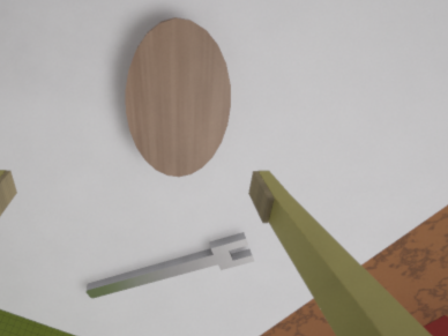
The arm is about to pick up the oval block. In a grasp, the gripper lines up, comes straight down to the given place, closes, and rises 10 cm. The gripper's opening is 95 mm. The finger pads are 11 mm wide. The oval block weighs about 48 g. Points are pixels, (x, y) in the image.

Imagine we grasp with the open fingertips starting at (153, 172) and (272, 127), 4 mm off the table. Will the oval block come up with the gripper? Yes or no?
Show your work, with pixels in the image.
Way in: clear.
The fingers overlap it by 9 mm from their tips.
They only catch its edge, so the first finger pushes it aside.
Answer: No
